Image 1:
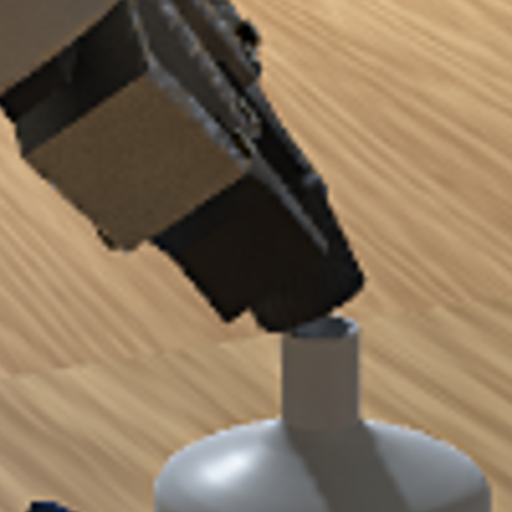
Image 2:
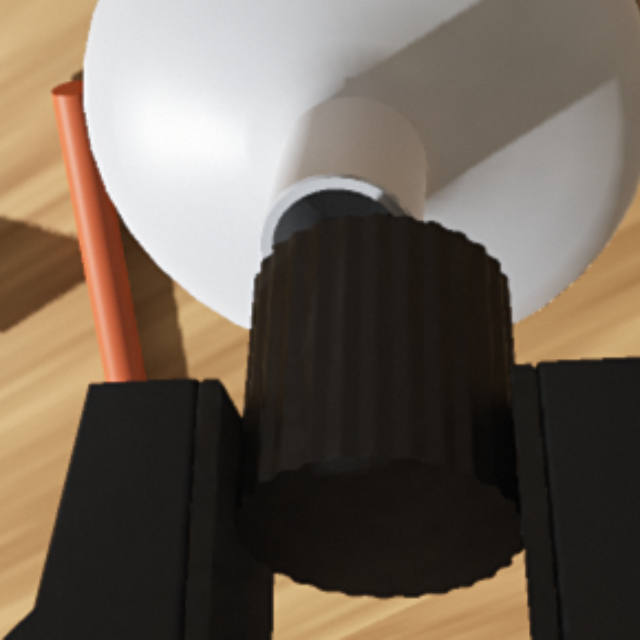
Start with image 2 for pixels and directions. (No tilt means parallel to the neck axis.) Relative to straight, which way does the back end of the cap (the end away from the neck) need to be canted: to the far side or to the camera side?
Camera side

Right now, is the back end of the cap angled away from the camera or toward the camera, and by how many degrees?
Away from the camera, 24 degrees

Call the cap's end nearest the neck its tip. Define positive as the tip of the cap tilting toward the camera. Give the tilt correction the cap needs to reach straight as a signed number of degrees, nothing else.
-24

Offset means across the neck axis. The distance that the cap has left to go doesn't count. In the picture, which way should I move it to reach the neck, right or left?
left

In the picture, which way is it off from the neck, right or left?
right

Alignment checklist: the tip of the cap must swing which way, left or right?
right

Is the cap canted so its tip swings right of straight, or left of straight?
Left

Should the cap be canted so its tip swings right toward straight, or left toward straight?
Right
